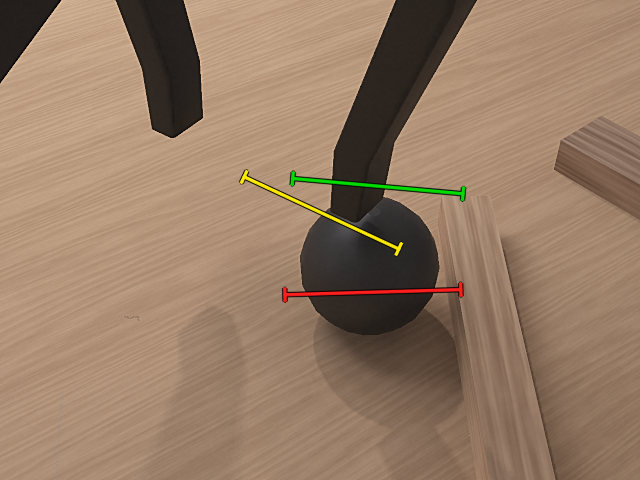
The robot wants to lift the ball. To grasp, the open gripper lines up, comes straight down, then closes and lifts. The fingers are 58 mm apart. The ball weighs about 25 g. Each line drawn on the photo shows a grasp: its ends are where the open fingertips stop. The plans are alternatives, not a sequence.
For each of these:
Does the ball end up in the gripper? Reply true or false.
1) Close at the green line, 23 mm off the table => false
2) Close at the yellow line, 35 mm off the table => false
